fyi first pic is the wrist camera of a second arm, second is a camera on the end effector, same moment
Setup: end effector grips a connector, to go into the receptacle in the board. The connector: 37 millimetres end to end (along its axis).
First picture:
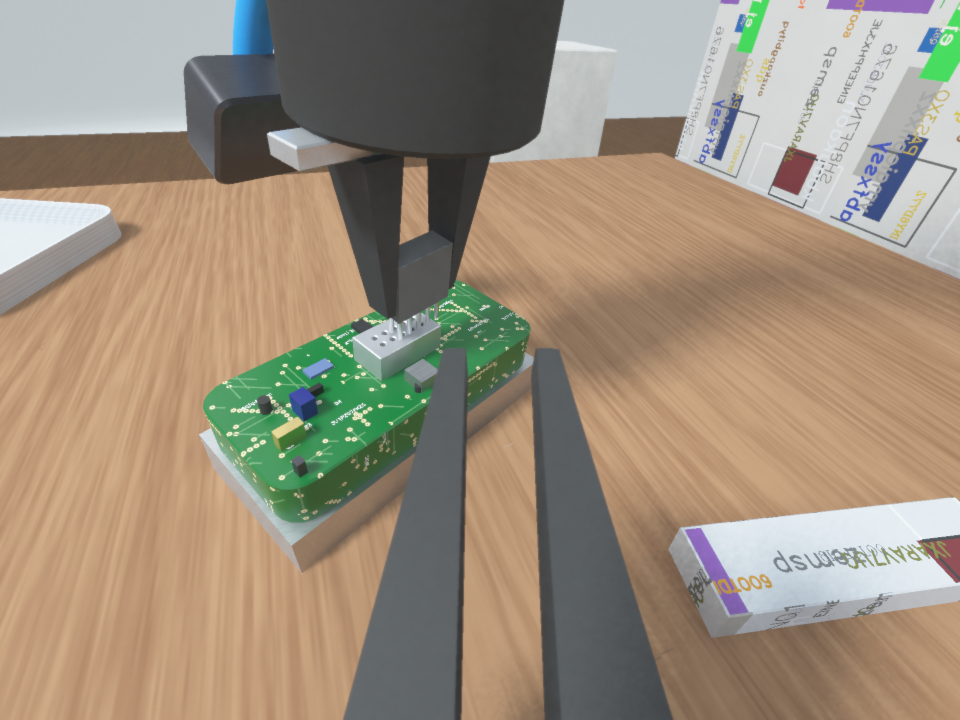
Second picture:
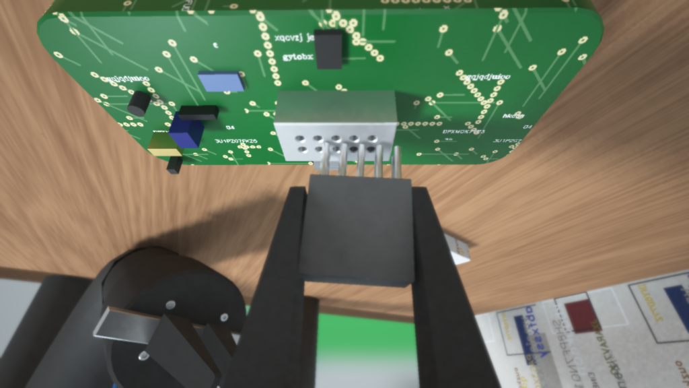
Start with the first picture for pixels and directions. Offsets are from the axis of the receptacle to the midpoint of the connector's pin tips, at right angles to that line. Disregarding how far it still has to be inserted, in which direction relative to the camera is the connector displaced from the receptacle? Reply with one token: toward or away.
away

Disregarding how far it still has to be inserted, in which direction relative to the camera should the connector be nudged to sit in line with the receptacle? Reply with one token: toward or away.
toward

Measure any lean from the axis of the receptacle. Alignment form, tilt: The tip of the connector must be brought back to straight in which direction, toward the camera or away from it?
The tip must be brought back 5° toward the camera.

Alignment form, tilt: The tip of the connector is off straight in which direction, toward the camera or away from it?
The tip is off straight by 5° away from the camera.

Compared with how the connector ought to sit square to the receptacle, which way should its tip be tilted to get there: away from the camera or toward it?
Toward it

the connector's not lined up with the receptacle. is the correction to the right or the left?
to the left

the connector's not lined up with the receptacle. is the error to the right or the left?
to the right
